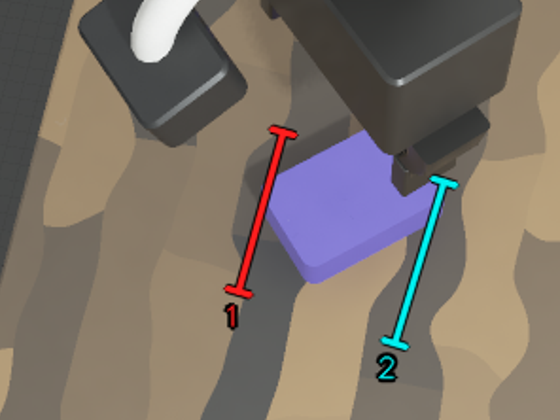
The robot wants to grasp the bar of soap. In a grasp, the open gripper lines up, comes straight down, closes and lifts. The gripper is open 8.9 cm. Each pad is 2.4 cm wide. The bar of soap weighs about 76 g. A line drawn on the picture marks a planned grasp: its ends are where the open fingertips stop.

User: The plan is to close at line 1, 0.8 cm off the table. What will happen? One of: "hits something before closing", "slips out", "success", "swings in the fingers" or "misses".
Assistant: slips out
